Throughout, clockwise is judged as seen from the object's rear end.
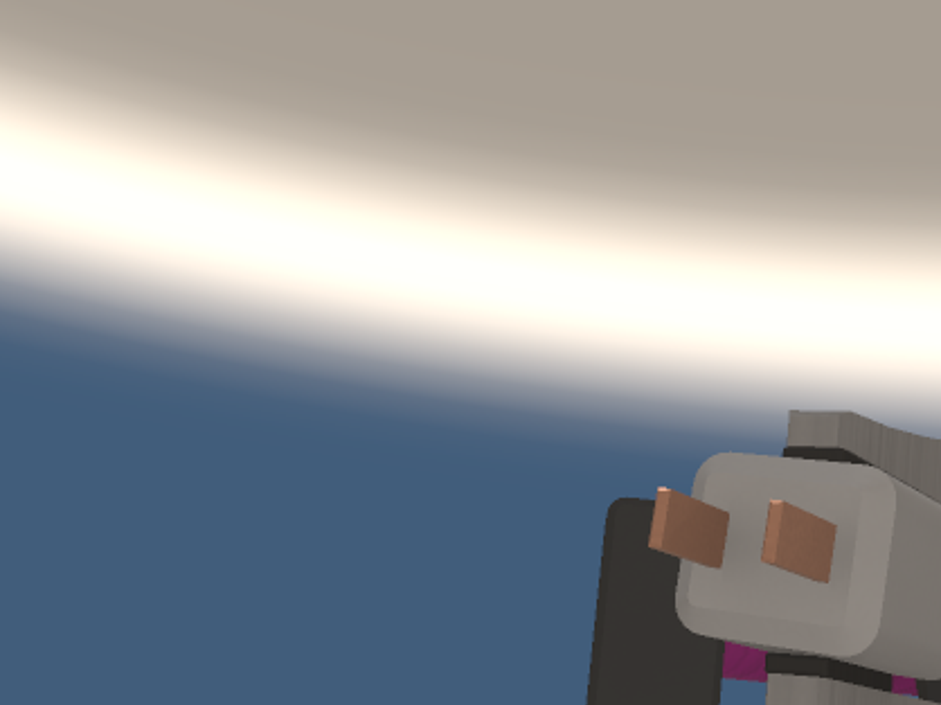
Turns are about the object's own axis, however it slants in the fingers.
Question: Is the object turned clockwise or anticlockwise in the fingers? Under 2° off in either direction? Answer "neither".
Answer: Anticlockwise
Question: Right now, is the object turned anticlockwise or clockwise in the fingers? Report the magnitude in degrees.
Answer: 4.0° anticlockwise
